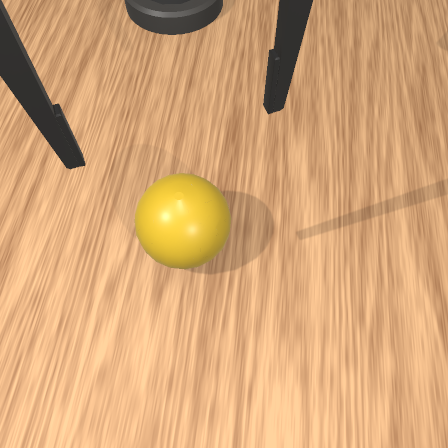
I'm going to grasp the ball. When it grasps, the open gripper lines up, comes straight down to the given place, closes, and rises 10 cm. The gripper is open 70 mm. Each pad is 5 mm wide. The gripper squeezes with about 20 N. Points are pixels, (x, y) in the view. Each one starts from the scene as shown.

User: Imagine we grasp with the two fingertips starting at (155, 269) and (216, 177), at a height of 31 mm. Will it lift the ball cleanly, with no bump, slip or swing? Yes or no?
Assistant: Yes

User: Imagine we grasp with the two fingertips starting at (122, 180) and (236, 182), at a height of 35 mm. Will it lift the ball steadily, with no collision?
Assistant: No.

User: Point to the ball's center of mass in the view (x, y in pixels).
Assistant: (183, 221)

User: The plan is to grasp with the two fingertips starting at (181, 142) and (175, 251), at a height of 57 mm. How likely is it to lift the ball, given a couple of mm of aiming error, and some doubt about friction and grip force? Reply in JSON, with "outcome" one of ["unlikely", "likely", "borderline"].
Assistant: {"outcome": "unlikely"}

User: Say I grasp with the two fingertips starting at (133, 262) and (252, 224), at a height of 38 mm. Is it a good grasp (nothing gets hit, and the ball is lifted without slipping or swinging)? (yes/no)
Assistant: no

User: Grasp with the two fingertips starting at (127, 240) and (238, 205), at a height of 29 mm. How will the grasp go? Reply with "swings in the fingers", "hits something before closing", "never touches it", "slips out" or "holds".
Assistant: holds

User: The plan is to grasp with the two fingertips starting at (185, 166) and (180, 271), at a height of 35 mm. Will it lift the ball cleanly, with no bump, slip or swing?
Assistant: Yes
